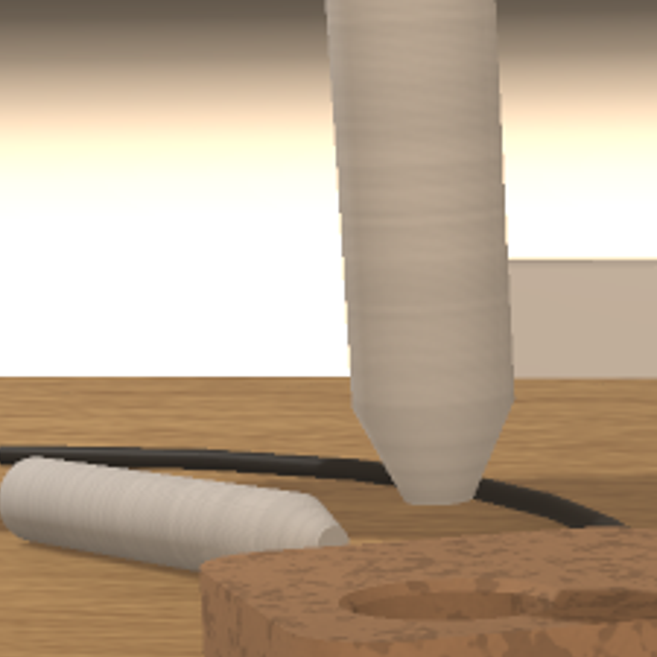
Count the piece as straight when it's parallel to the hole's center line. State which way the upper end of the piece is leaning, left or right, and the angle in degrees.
Left, 1.7 degrees

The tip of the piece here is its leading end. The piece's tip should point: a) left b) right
a

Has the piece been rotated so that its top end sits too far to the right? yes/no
no

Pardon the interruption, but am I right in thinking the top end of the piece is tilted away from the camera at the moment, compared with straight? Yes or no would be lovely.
No

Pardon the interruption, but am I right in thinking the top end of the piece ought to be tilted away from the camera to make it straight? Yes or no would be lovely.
Yes

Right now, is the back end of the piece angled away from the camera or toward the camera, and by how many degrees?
Toward the camera, 3.0 degrees

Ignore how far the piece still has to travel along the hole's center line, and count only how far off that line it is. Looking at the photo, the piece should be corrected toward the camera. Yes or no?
Yes

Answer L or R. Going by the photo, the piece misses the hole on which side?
L

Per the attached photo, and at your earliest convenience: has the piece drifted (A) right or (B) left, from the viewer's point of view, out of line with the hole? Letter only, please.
B

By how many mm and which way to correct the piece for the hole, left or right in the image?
1.3 mm right
